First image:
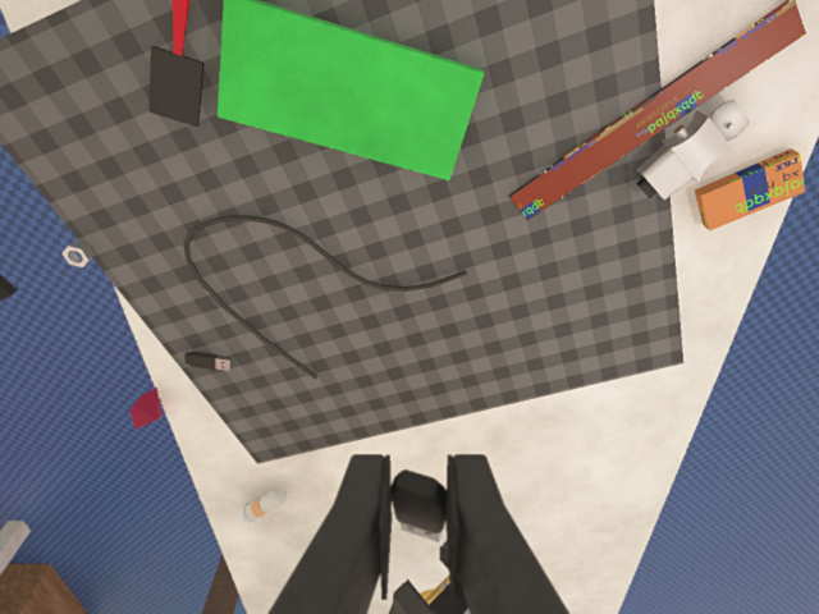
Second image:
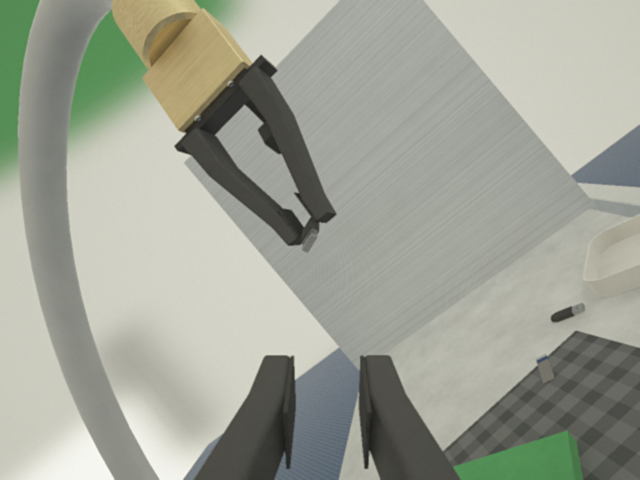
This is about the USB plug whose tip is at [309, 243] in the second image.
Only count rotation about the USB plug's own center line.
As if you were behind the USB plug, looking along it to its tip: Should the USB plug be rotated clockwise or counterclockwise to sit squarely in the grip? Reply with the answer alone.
counterclockwise

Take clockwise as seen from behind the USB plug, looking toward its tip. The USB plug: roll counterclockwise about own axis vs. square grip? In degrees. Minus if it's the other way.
-18

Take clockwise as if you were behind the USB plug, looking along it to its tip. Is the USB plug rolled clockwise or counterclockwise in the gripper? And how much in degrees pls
18° clockwise

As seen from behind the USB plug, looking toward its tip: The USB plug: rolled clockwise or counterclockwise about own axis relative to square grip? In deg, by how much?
18° clockwise
